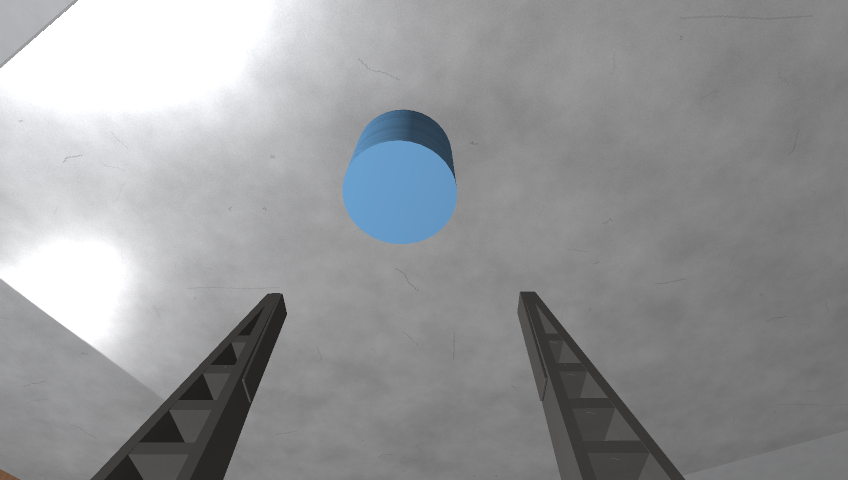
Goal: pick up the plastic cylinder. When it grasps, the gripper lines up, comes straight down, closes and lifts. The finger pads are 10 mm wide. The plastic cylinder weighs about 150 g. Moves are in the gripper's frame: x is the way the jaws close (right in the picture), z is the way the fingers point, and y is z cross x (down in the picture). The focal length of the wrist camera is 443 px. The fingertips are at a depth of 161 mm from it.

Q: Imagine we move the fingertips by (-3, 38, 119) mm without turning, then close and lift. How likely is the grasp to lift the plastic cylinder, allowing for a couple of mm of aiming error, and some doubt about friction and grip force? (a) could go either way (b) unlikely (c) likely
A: b

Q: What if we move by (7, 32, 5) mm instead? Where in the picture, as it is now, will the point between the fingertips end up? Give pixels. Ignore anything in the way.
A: (422, 354)

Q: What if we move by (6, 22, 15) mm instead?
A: (418, 319)

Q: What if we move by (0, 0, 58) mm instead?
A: (407, 223)
